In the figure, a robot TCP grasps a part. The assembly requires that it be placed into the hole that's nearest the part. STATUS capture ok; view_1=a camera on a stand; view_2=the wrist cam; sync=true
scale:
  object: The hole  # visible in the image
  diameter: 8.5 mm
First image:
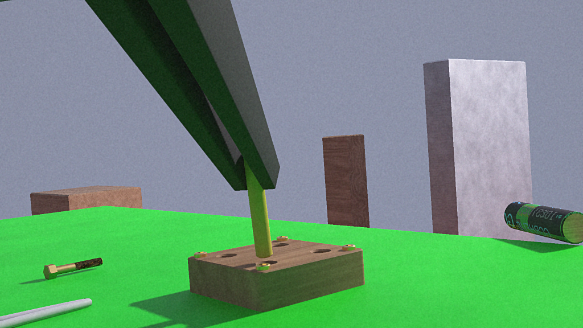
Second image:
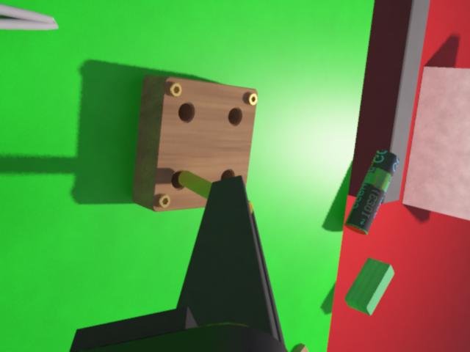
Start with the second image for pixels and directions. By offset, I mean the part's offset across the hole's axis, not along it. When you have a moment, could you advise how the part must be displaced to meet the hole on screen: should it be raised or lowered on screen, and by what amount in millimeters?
Lowered, 1.9 mm

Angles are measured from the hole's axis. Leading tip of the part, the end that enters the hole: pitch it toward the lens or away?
Toward the lens

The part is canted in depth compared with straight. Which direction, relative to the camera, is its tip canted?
Away from the camera

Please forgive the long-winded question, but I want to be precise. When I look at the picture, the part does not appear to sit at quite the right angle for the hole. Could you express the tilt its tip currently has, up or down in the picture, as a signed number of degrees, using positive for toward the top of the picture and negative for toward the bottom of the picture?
+6°

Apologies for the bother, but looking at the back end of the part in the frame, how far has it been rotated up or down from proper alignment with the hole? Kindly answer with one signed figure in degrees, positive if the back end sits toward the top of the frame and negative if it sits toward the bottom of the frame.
-6°

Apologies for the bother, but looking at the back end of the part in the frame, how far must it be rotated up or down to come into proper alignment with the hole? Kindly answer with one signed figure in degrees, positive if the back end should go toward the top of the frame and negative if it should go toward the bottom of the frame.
+6°
